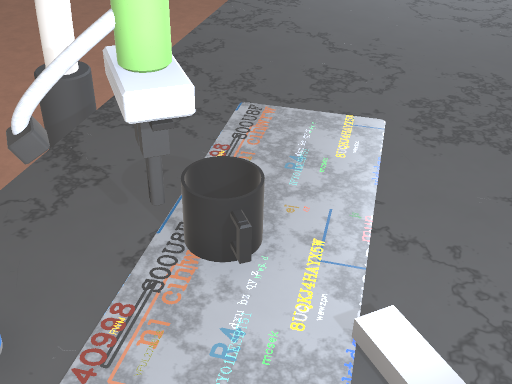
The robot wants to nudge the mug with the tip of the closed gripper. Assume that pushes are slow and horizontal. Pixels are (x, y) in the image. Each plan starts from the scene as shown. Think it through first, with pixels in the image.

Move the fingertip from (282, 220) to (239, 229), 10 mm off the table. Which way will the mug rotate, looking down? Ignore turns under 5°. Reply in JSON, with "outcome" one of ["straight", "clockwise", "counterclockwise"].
Center of mass: (224, 216)
Looking along the push, its line passes 1 mm left of the center of mass.
That leaves almost no lever to turn it.
Answer: {"outcome": "straight"}

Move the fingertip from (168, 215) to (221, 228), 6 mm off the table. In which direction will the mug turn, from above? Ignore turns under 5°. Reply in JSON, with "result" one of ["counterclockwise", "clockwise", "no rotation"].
Center of mass: (224, 216)
Looking along the push, its line passes 10 mm left of the center of mass.
Pushing on the left turns it clockwise.
Answer: {"result": "clockwise"}

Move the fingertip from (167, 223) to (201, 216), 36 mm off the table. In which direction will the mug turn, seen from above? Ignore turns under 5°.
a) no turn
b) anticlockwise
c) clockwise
Center of mass: (224, 216)
Looking along the push, its line passes 1 mm left of the center of mass.
That leaves almost no lever to turn it.
Answer: a

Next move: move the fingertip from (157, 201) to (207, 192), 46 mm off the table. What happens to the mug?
Center of mass: (224, 216)
Looking along the push, its line passes 27 mm left of the center of mass.
Pushing on the left turns it clockwise.
Answer: It slides, and turns clockwise by about 20° (seen from above).

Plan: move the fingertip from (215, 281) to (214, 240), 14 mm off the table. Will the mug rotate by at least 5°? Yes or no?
Center of mass: (224, 216)
Looking along the push, its line passes 11 mm left of the center of mass.
Pushing on the left turns it clockwise.
Answer: Yes
